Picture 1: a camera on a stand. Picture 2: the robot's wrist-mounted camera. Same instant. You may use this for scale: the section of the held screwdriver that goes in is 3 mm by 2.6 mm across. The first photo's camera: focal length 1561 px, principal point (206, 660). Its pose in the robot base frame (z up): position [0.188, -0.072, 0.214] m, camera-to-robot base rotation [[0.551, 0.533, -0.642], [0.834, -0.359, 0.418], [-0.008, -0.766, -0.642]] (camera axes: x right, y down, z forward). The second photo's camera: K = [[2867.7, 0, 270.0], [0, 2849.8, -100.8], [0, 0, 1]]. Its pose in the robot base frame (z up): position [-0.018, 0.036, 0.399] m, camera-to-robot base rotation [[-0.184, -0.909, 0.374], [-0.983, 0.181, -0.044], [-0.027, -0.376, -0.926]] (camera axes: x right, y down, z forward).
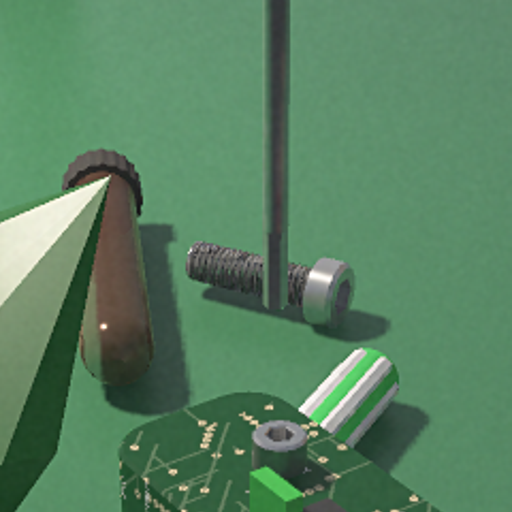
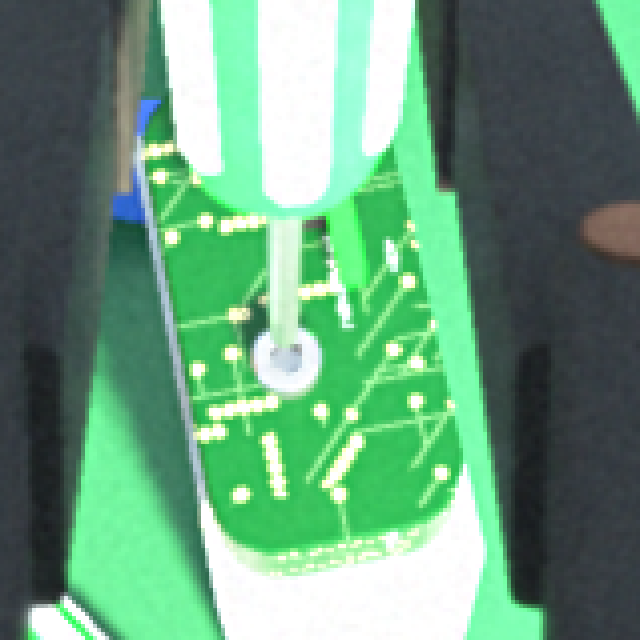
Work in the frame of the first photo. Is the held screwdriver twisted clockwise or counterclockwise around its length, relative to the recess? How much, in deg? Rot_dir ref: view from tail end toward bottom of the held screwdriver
Can't tell exactly from this view: probably between 23° clockwise and 10° counterclockwise. I'd look again from closer, or from another side.

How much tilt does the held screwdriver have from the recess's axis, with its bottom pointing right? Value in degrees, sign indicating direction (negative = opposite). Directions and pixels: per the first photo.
1

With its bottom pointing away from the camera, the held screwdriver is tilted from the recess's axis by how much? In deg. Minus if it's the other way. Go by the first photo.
1

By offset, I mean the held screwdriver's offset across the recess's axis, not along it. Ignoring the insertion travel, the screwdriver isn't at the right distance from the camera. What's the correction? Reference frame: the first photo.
Bring it closer to the camera.

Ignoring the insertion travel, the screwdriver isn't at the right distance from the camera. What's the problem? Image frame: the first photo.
It's too far from the camera.

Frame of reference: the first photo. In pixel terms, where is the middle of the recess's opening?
(280, 433)

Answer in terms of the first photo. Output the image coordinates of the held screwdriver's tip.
(275, 305)

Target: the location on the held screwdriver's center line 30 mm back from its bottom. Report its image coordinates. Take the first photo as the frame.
(276, 56)

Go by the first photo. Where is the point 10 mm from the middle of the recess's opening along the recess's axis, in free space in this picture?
(281, 364)

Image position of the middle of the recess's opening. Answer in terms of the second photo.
(285, 355)

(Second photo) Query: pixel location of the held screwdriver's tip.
(284, 334)

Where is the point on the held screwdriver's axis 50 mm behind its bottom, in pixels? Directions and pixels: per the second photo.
(282, 187)

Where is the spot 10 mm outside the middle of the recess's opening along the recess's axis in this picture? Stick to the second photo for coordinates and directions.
(283, 333)

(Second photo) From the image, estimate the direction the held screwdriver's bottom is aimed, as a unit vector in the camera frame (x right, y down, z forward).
[0.01, 0.38, 0.92]

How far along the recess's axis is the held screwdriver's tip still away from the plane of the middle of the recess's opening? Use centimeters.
1.72 cm

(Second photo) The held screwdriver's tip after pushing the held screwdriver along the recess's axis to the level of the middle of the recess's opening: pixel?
(287, 373)

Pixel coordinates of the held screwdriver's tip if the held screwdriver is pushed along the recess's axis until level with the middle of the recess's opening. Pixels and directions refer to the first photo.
(272, 426)
